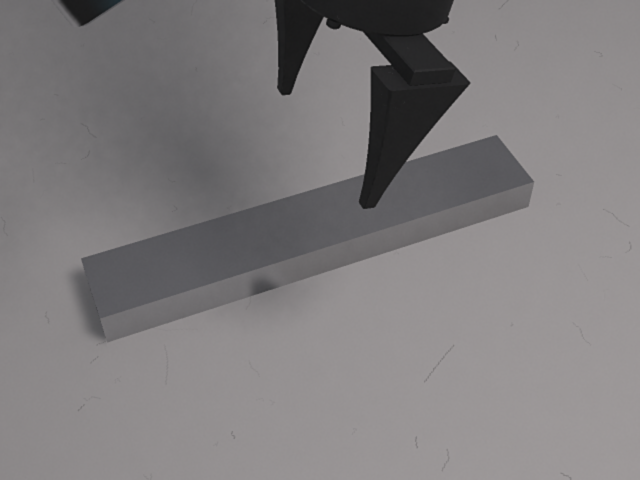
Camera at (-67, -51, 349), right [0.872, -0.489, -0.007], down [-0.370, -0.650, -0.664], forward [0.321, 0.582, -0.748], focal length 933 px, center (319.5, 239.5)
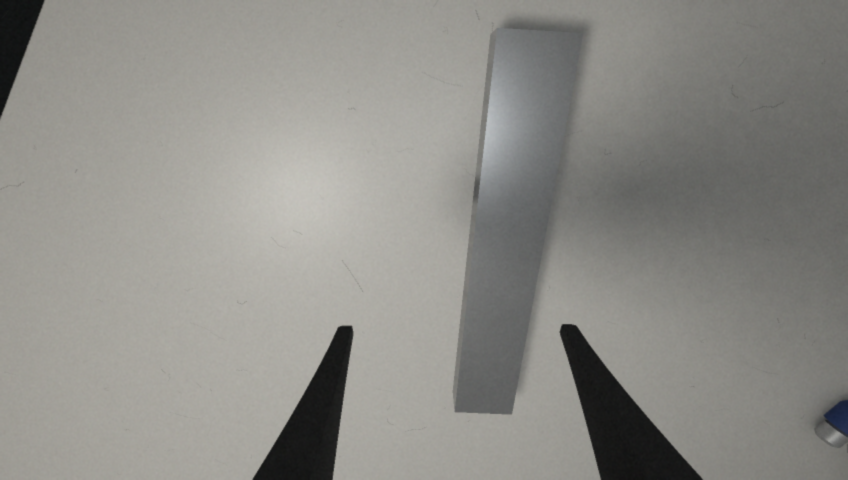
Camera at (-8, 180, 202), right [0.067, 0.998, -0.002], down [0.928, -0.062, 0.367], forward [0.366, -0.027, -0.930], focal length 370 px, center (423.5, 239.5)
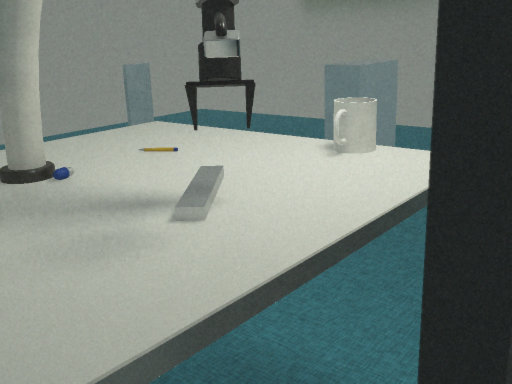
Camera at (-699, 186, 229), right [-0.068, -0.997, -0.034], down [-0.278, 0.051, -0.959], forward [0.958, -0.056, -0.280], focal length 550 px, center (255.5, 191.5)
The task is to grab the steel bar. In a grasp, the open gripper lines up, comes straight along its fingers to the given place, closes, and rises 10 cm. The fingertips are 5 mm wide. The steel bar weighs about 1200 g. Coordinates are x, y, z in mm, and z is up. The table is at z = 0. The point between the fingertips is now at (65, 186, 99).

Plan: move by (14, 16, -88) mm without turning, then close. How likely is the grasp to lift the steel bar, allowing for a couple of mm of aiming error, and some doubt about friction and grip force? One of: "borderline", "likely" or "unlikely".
borderline

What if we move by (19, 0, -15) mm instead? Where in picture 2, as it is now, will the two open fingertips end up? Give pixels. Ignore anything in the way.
(366, 346) and (543, 345)

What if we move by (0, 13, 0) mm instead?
(390, 327) and (598, 326)

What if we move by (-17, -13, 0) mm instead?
(305, 286) and (523, 285)

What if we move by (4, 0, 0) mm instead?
(354, 339) and (560, 337)
